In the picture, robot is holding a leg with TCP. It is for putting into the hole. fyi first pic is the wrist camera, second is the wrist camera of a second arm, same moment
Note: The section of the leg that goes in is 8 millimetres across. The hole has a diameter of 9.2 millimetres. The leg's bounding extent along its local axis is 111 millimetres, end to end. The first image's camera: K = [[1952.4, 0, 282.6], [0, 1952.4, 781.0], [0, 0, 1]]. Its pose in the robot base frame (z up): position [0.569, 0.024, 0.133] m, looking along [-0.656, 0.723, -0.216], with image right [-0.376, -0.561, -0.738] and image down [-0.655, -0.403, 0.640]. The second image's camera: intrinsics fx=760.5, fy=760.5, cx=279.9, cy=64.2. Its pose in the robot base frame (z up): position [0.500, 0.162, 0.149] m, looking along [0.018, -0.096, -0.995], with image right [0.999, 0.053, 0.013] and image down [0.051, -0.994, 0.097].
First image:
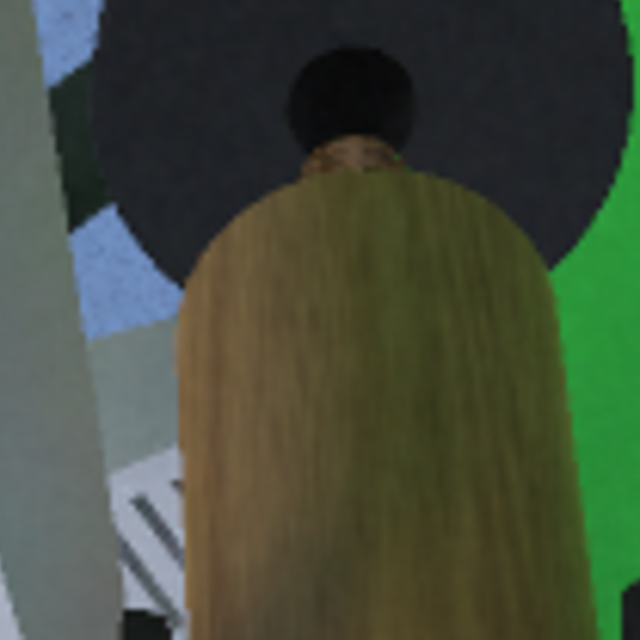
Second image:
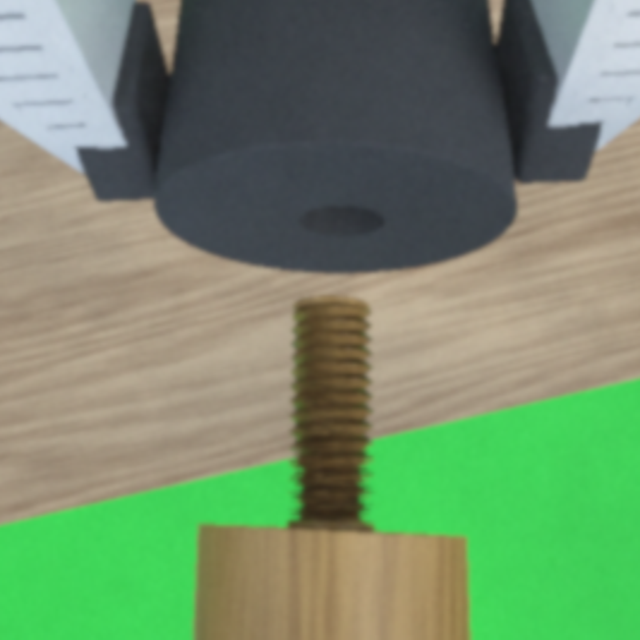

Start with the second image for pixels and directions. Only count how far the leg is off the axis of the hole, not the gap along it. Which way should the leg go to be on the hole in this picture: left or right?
right

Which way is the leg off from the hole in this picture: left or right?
left

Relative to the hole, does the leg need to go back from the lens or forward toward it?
Back from the lens, 0.7 mm.

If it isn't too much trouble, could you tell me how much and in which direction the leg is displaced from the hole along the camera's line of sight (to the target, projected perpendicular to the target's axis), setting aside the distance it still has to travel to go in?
0.7 mm toward the camera

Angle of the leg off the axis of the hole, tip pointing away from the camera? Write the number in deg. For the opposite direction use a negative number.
-1
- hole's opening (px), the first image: [352, 109]
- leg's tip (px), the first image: [354, 188]
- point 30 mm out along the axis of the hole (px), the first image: [364, 346]
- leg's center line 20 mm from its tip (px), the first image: [367, 353]
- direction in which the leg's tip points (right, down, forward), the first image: [-0.02, -0.71, 0.71]
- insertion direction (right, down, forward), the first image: [0.00, -0.71, 0.71]
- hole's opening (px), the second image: [341, 221]
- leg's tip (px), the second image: [331, 304]
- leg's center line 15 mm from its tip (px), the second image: [330, 476]
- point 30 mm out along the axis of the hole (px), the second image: [344, 558]
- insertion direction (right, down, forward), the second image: [0.03, -0.85, 0.53]
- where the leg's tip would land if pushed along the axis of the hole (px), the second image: [331, 219]
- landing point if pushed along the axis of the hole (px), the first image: [350, 126]
